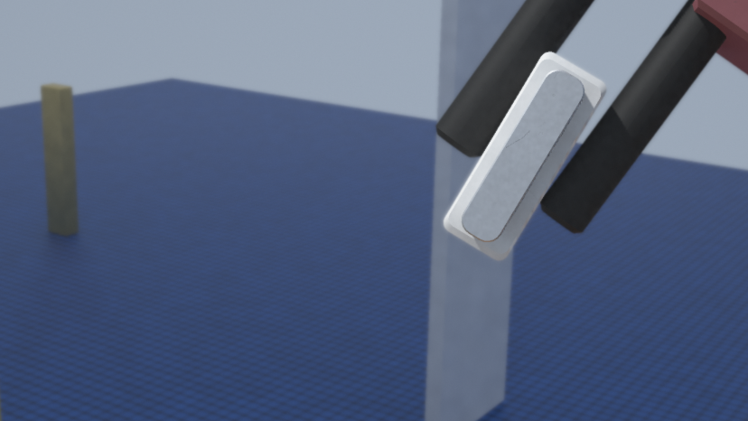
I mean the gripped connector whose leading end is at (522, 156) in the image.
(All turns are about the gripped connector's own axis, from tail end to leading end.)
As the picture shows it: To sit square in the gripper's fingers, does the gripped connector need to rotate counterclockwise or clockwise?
clockwise
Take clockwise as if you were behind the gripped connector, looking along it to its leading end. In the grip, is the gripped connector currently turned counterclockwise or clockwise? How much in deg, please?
clockwise, 5.1°
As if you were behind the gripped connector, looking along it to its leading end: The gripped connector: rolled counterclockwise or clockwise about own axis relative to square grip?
clockwise
